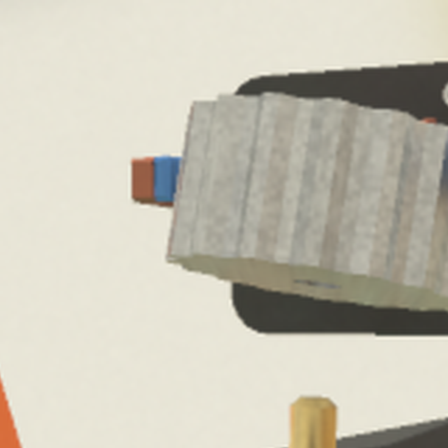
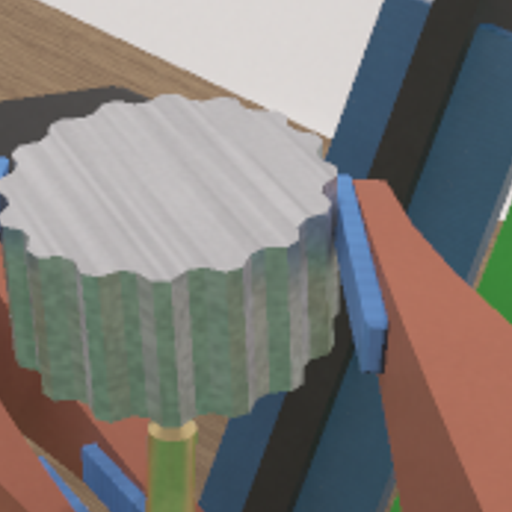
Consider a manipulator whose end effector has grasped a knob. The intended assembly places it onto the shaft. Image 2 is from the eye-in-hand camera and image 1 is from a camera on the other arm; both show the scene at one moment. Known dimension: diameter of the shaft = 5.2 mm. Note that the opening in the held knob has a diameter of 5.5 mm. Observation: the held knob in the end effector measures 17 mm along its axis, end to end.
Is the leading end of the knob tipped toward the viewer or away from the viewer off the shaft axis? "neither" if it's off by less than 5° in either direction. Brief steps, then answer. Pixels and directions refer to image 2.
If it were straight, the knob would be seen about 60° from end-on
It's seen about 53° from end-on
Its tail end leans 60 - 53 = 7° toward the viewer, so its leading end points away from the viewer
Final answer: away

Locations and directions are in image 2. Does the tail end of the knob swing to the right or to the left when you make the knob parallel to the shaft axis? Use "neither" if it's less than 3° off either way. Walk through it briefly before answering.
Leading end at (175, 314)
10 mm back along its center line: (169, 234)
If it were straight, that would be at (177, 227)
The difference has a component of 7.7 px to the left
At about 9.85 px/mm, that's 7.7 / 9.85 = 0.8 mm
Its tail end leans asin(0.8 / 10) = 5° that way, so its leading end points to the right
Final answer: right

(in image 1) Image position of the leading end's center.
(317, 284)

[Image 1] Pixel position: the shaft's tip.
(313, 397)

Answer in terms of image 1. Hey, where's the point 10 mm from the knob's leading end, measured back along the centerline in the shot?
(331, 195)

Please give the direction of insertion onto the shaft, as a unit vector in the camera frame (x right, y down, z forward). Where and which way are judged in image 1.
[-0.03, 1.00, 0.05]

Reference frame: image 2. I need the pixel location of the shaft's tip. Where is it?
(172, 419)

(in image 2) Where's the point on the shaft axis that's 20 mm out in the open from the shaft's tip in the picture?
(176, 249)

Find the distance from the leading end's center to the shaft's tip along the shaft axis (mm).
12.6

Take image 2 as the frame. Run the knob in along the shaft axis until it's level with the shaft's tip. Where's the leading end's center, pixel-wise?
(172, 420)

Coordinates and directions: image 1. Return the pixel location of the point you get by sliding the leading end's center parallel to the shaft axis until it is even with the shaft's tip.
(314, 397)
